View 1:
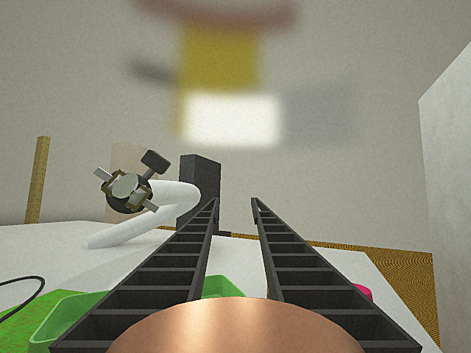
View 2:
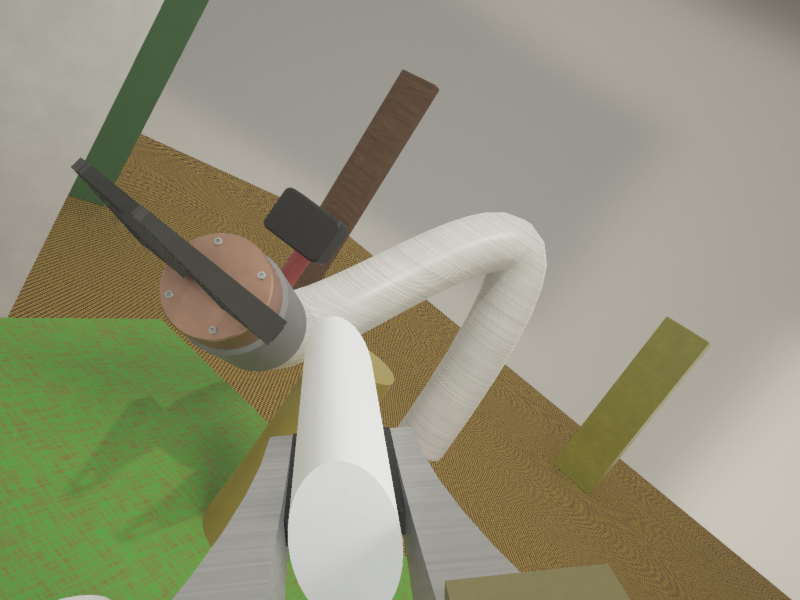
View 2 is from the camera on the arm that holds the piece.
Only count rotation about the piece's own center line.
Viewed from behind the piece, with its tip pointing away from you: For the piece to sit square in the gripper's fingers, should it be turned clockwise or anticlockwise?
Clockwise
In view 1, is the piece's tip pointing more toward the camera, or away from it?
Toward
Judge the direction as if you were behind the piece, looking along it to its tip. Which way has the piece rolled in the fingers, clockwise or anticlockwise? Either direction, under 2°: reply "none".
Anticlockwise
